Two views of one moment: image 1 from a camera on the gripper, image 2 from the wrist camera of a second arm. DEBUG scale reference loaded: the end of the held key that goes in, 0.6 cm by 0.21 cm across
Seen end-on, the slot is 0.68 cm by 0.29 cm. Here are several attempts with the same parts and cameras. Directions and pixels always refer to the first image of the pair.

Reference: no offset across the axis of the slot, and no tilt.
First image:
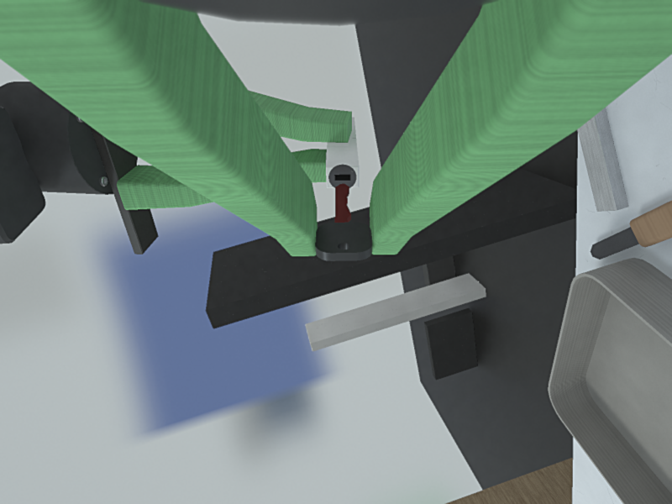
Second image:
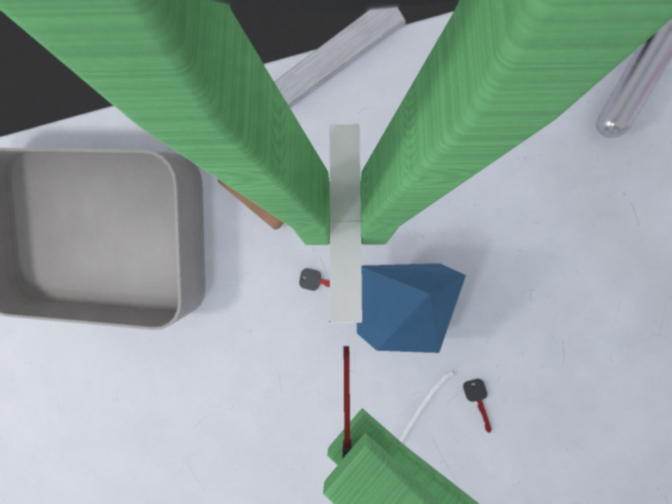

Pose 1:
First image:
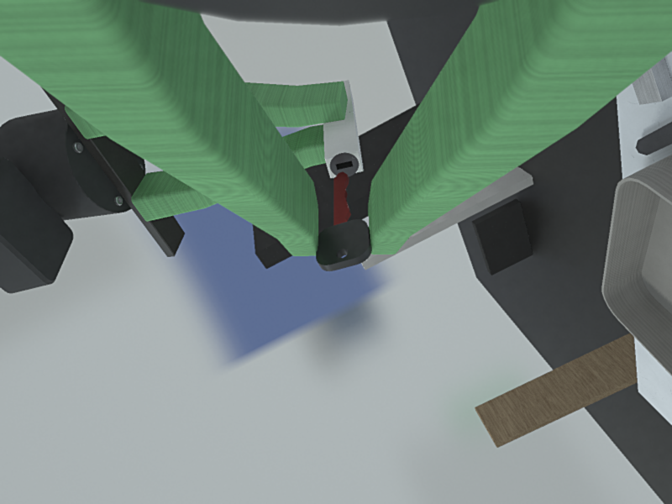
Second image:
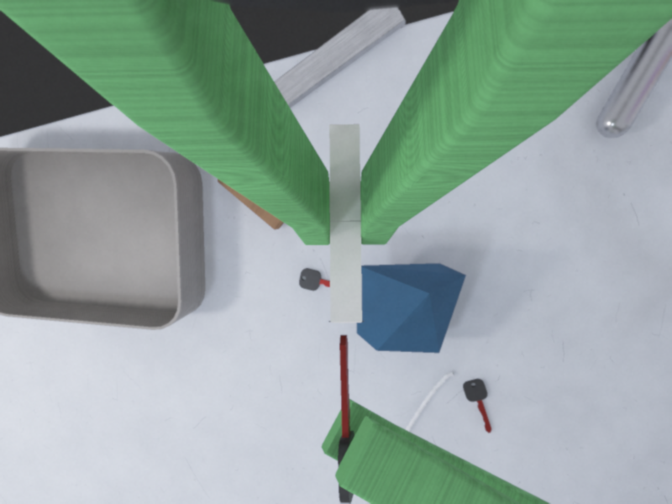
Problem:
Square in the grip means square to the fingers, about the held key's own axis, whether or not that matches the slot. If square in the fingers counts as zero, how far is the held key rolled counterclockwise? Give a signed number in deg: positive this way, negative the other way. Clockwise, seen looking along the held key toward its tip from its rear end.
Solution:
+20
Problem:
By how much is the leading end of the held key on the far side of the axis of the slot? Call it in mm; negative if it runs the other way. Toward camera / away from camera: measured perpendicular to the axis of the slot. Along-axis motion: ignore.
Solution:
+1.1
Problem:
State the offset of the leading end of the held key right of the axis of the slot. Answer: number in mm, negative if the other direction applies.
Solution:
-1.4
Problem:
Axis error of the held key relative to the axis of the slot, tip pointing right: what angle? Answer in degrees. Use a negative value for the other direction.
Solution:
+2
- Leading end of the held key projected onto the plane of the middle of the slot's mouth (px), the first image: (341, 167)
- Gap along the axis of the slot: 4.4 mm

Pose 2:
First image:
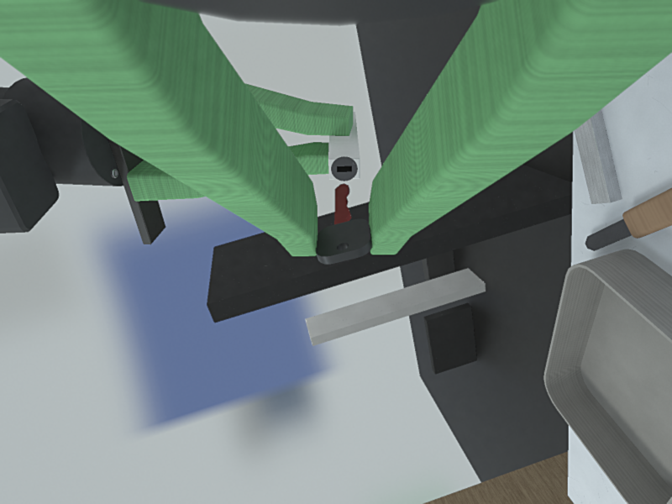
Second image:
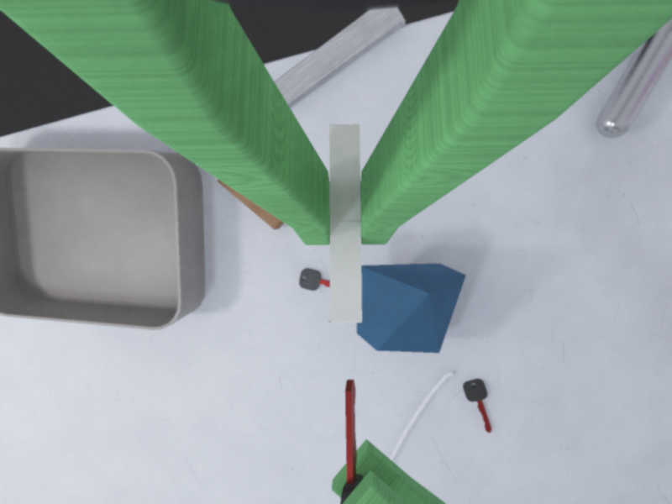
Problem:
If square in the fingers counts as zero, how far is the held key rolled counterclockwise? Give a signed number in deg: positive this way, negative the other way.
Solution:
+15
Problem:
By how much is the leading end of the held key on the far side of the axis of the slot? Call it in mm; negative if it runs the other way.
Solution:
-1.2
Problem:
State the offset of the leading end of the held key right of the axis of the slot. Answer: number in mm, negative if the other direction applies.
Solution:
-0.9
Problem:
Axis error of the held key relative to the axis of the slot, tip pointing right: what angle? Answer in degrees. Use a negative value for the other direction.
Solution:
0
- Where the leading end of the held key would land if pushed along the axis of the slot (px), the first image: (342, 166)
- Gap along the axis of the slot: 19.2 mm

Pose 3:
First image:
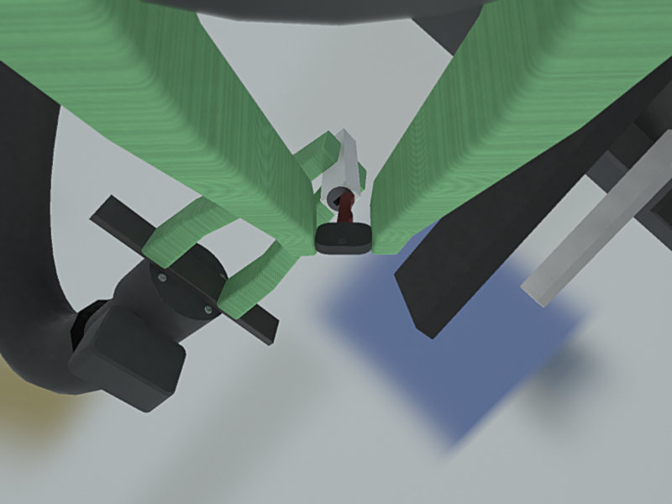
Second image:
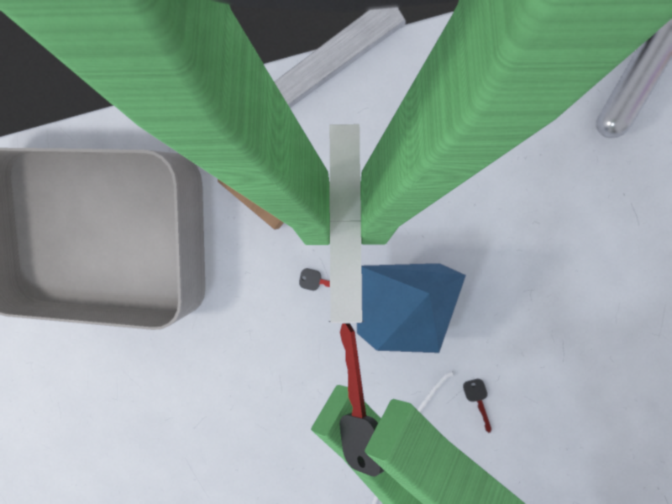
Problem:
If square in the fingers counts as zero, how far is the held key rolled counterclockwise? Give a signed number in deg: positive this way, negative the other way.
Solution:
0
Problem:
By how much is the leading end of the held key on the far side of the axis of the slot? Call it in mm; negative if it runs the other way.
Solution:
-2.5
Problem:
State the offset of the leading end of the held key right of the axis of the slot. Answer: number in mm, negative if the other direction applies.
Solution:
+3.2
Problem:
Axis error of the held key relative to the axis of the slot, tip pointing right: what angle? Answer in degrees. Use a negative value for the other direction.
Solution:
+3
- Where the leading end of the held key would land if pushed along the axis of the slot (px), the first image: (348, 193)
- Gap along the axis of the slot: 0.9 mm

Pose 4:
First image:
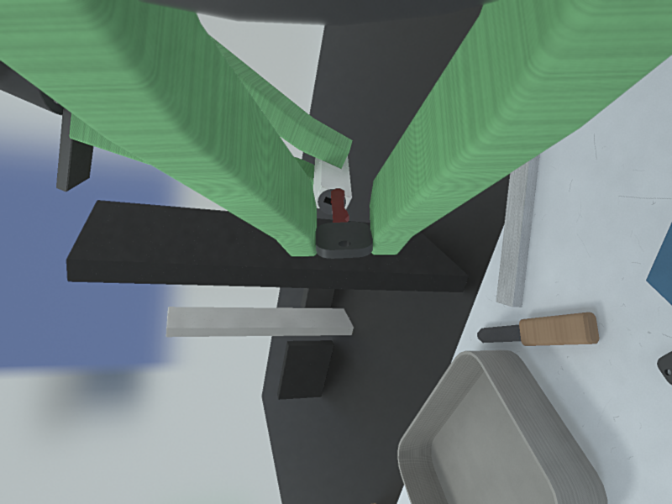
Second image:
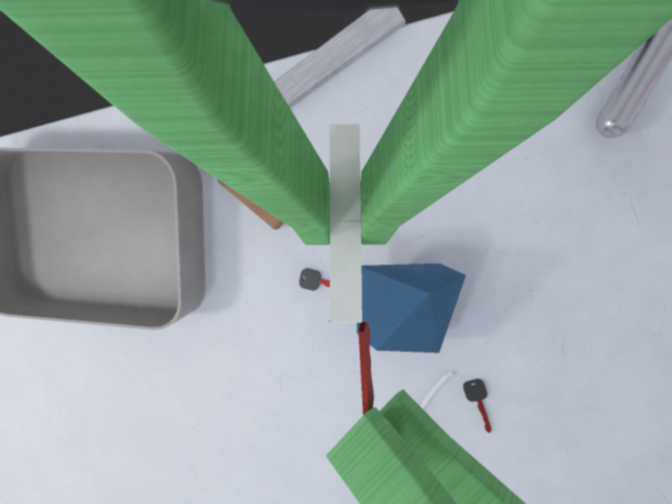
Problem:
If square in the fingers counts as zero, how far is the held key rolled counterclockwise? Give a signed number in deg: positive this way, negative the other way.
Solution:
0
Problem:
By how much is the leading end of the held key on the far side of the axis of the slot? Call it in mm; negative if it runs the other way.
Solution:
-5.4
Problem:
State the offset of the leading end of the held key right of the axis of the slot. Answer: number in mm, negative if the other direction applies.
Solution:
+2.7
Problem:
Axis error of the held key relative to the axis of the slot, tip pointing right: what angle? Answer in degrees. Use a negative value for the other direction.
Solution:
-2
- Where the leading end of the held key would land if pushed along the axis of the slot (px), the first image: (337, 190)
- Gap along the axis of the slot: 0.2 mm

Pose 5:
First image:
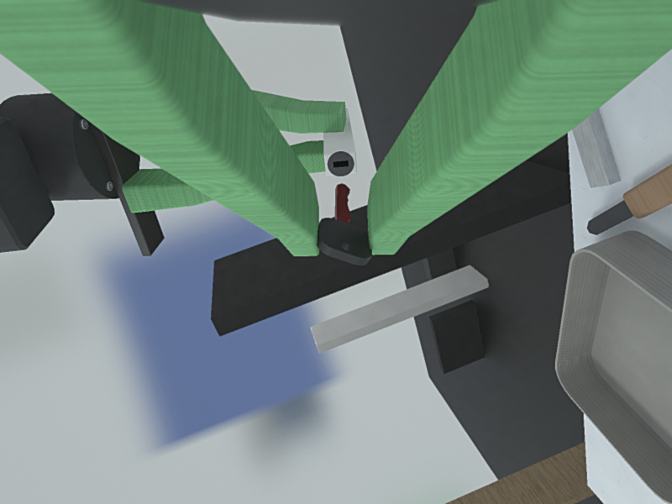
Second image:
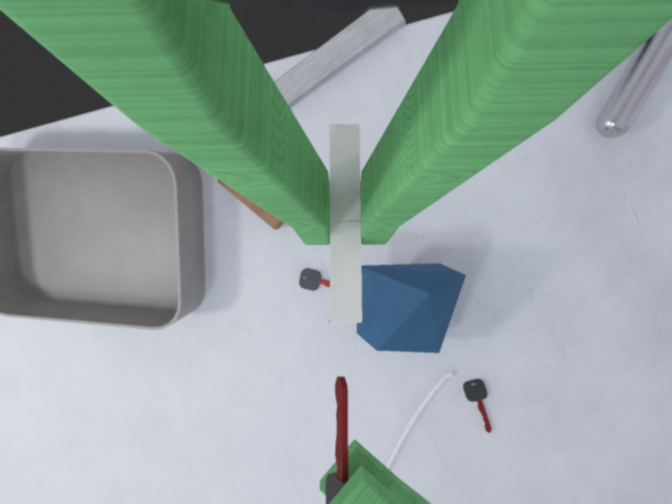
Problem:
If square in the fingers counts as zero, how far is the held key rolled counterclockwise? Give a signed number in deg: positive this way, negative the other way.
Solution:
-23
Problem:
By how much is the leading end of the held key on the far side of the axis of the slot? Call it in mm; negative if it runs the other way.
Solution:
+1.9
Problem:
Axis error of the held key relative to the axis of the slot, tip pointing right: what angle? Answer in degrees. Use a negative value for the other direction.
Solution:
+2
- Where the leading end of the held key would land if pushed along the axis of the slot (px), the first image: (341, 168)
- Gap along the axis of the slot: 18.3 mm
